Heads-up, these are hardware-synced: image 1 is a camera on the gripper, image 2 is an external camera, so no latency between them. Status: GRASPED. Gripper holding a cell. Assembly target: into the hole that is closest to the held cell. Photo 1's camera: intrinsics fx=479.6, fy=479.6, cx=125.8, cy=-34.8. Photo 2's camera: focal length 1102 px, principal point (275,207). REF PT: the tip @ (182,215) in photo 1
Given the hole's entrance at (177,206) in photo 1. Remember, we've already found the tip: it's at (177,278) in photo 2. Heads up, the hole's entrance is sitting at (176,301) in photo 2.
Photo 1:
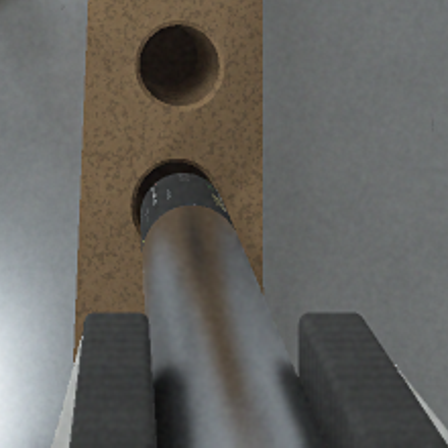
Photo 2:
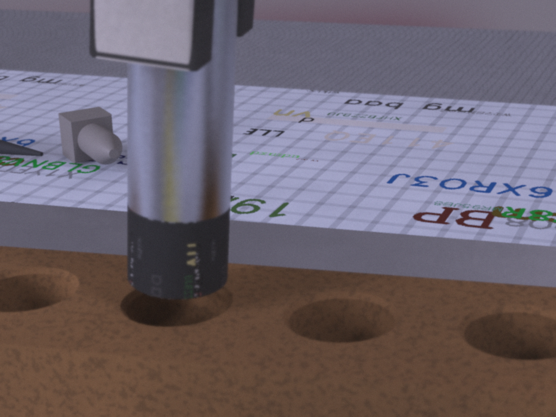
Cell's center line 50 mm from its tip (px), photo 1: (222,389)
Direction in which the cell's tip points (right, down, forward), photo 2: [-0.05, 0.93, 0.37]
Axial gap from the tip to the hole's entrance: 5.0 mm
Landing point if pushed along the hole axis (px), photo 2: (179,300)
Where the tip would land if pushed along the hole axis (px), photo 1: (180,207)
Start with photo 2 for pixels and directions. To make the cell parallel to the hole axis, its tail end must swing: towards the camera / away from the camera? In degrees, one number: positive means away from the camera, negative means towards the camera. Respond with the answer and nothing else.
2.1
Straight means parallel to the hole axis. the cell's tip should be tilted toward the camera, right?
yes
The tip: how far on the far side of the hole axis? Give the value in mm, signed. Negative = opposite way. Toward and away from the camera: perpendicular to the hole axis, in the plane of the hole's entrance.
0.7
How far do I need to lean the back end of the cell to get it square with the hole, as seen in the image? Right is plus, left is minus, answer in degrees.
-4.8°
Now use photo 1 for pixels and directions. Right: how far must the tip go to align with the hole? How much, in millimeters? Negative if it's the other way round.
-0.7
